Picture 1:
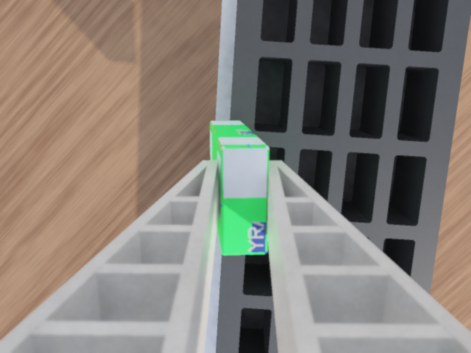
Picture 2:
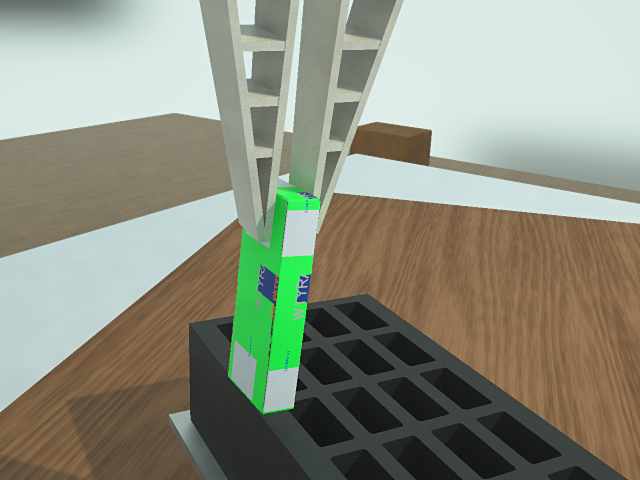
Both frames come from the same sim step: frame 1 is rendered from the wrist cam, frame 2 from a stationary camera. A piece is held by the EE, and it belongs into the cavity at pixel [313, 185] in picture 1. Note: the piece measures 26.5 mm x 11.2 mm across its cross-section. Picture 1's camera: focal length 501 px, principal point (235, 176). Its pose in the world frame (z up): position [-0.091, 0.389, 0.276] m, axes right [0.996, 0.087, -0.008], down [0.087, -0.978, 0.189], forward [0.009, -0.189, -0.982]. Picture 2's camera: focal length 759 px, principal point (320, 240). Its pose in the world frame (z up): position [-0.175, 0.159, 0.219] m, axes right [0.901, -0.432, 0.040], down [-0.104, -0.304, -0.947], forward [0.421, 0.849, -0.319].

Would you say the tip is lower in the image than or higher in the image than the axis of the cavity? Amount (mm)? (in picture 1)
Higher, 12.5 mm
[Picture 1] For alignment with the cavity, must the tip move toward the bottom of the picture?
Yes
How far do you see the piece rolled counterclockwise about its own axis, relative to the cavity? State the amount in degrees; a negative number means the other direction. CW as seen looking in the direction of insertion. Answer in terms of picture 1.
3
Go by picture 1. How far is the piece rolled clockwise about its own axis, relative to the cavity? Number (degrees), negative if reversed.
-3
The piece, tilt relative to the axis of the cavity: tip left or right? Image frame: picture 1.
Left
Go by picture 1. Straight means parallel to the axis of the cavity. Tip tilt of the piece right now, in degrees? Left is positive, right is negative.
+5°
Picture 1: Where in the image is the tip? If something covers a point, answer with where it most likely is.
(225, 156)
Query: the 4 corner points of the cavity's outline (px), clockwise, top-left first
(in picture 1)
(300, 148), (332, 150), (325, 220), (293, 218)
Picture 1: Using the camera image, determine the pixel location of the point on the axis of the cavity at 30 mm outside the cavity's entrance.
(326, 203)
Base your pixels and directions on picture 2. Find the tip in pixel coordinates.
(259, 392)
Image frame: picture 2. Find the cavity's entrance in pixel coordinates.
(366, 408)
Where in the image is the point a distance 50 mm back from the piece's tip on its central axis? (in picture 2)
(276, 245)
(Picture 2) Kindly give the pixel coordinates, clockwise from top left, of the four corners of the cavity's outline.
(330, 393), (361, 386), (404, 425), (371, 434)
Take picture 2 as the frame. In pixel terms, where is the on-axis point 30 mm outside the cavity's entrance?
(371, 327)
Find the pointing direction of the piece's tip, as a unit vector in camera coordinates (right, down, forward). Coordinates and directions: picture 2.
[-0.13, 0.95, 0.28]
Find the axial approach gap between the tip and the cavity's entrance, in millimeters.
8.5 mm
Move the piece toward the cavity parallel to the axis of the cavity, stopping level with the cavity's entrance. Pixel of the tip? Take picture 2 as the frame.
(259, 415)
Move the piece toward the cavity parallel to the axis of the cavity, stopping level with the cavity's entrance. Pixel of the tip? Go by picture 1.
(226, 153)
